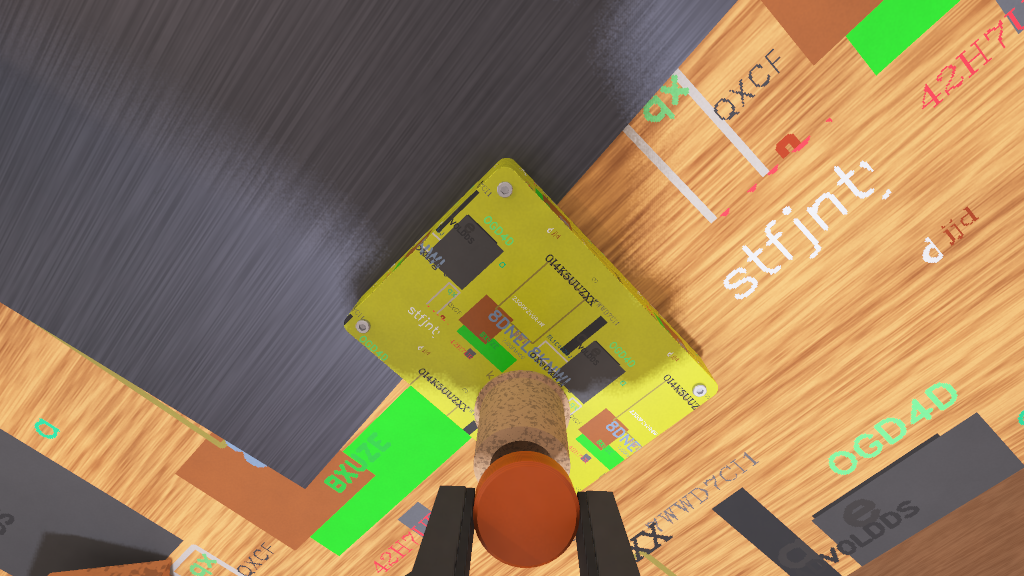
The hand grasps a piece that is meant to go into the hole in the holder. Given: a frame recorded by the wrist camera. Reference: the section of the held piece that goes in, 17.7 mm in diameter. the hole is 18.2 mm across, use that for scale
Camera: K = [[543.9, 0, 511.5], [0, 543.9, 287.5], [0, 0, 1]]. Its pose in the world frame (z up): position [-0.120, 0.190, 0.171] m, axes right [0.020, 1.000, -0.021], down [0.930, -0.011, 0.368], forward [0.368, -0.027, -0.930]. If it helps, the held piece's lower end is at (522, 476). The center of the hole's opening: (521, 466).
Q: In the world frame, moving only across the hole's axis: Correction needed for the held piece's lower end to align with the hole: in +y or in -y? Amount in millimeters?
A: 0 mm

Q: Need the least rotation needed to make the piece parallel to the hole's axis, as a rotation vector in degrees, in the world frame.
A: [3, 21, 0]

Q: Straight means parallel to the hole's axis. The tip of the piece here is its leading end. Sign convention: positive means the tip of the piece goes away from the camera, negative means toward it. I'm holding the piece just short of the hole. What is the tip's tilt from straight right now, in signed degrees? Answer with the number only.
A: 22

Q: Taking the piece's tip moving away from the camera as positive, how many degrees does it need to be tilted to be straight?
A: -22°

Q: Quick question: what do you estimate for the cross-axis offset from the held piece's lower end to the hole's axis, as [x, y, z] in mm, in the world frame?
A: [0.8, -0.1, 0.0]

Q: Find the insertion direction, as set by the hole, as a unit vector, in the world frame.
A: [0.00, 0.00, -1.00]

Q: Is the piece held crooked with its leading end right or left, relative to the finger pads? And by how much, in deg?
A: 2 deg left

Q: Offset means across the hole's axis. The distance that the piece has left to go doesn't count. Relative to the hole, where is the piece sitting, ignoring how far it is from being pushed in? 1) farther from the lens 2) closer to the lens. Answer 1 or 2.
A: 2

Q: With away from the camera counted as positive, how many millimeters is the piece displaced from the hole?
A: -1 mm

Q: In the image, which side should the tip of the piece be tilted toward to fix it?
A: Right

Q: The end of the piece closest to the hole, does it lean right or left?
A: It leans left.
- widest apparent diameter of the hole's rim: 63 px
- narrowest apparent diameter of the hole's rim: 51 px
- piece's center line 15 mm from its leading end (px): (524, 497)
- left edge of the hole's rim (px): (490, 466)
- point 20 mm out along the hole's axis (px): (521, 520)
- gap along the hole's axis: 5 mm
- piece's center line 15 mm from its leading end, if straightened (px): (521, 518)
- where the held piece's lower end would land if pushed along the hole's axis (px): (522, 464)
